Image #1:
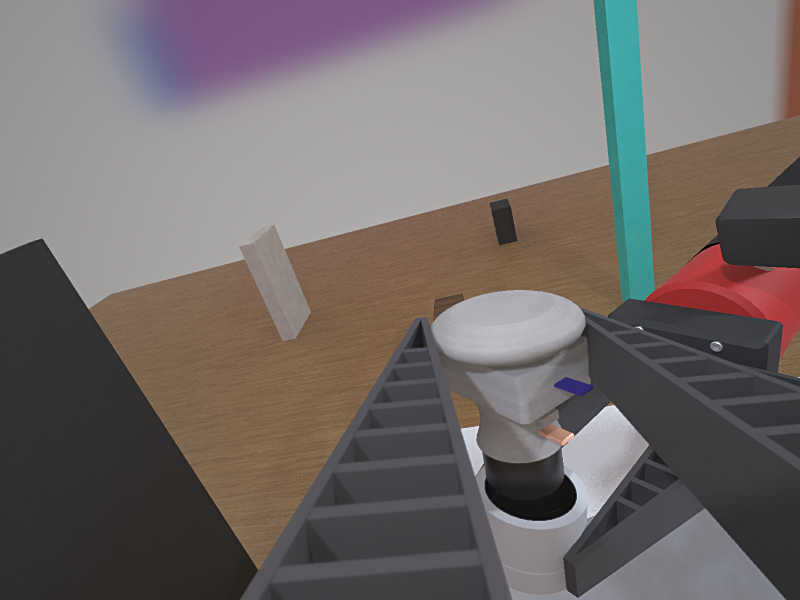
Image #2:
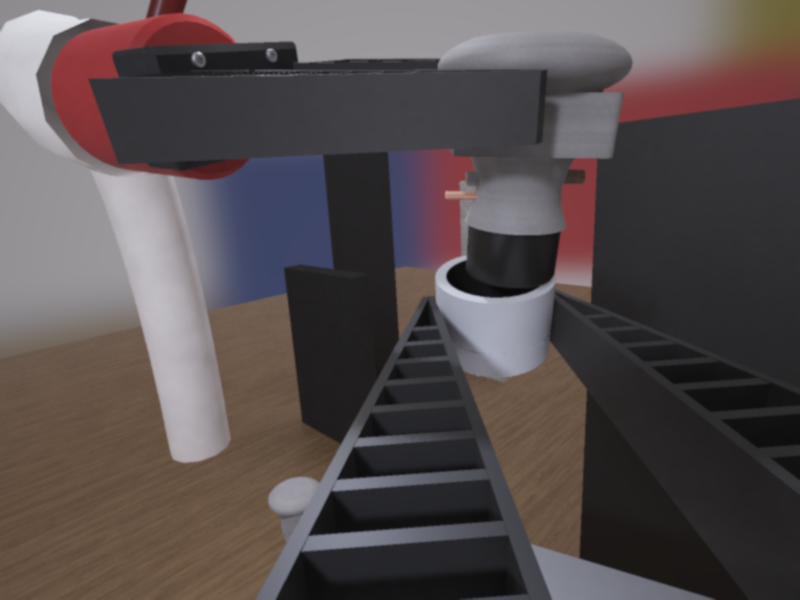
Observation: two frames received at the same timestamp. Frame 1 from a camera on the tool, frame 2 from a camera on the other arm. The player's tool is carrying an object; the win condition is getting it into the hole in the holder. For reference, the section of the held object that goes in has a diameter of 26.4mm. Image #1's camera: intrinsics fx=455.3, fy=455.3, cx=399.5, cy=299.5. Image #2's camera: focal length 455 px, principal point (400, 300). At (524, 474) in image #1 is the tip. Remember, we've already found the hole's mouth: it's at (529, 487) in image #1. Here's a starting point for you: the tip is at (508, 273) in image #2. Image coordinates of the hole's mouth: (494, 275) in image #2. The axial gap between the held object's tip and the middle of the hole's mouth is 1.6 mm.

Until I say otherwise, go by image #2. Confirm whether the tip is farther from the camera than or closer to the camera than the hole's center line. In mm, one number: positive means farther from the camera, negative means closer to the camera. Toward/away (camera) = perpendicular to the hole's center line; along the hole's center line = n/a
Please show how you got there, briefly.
Image #2: tip at (508, 273), hole at (494, 275)
Image #1: tip at (524, 474), hole at (529, 487)
Let g be the gap along the axis, d the offset away from image #2's camera, and s the offset to the right in image #2
s ≈ 4.4 mm
In image #2 it looks 0.7 mm out along the axis: 0.9 g + 0.43 d - 0.01 s = 0.7
In image #1 it looks 4.0 mm out along the axis: 0.78 g - 0.4 d + 0.48 s = 4.0
Solving: g = 1.6 mm, d = -1.6 mm
So: -1.6
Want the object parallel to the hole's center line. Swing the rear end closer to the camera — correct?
Yes
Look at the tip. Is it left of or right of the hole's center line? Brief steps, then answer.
Tip at (508, 273), hole at (494, 275)
Gap along the axis ≈ 1.6 mm
Pushed straight in, it lands at (508, 277)
Its miss has a component of 14.7 px right
Scale that way ≈ 3.3 px/mm
Offset = 14.7 / 3.3 = 4.5 mm
So: Right
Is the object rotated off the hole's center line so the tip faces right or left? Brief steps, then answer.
Tip at (508, 273)
50 mm back along its center line: (527, 93)
If it were straight, that would be at (517, 94)
The difference has a component of 10.9 px right
At about 4.01 px/mm, that's 10.9 / 4.01 = 2.7 mm
Its rear end leans asin(2.7 / 50) = 3° that way, so its tip points left
So: Left
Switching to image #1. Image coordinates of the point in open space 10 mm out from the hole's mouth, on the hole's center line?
(529, 462)
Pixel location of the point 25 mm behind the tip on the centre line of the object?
(515, 411)
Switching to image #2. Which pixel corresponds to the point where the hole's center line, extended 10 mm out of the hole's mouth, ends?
(495, 245)
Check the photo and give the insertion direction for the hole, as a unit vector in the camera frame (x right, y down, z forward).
[0.07, 0.88, 0.47]
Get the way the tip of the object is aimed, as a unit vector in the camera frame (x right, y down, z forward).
[0.00, 0.92, 0.39]
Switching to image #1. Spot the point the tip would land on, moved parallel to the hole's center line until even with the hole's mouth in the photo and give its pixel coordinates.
(524, 478)
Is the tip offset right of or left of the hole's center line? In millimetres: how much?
1.6 mm left
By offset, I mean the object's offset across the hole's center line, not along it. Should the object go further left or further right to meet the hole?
right
